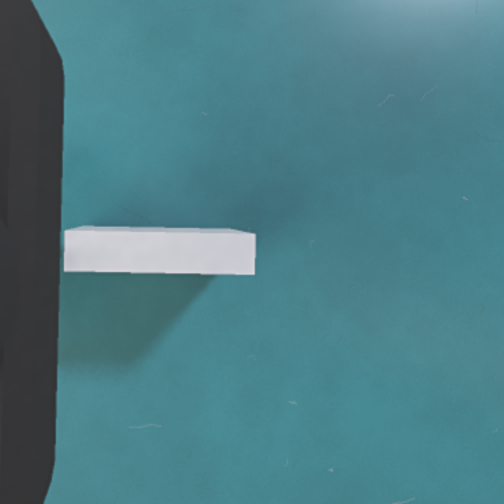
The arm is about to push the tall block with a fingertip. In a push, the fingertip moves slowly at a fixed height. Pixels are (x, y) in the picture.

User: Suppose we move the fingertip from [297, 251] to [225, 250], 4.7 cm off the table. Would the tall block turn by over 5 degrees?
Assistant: No.
